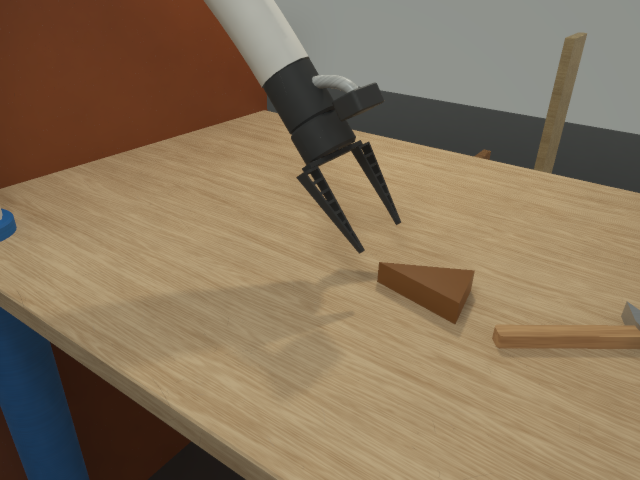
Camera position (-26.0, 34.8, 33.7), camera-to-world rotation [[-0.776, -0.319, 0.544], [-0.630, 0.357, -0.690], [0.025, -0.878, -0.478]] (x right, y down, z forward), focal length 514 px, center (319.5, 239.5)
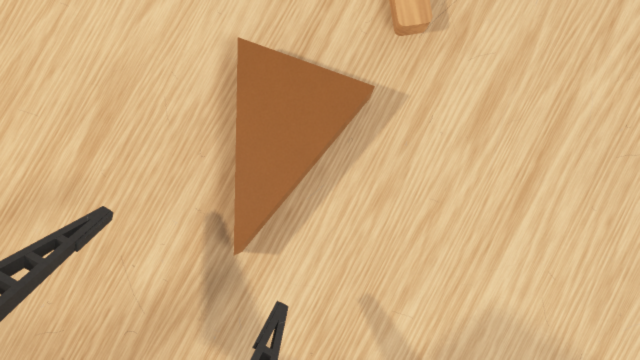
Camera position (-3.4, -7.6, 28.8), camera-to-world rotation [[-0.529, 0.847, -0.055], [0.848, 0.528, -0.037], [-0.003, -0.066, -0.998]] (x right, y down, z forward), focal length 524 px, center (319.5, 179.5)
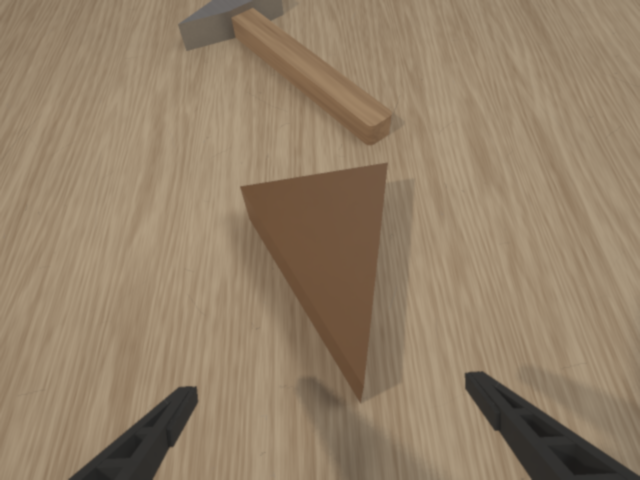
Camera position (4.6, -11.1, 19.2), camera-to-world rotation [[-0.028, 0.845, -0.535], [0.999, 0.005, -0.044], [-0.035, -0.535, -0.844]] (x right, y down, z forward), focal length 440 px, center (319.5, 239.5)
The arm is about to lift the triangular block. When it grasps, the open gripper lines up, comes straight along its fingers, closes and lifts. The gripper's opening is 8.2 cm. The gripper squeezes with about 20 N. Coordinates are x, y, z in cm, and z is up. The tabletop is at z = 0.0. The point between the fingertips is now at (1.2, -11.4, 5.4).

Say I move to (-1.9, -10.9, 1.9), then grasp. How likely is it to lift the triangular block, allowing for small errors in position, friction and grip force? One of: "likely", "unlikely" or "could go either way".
likely

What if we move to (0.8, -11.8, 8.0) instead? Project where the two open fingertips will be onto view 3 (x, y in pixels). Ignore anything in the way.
(158, 351) and (471, 335)

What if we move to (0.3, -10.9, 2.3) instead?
(235, 389) and (453, 378)

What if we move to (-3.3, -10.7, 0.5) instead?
(257, 316) and (437, 307)
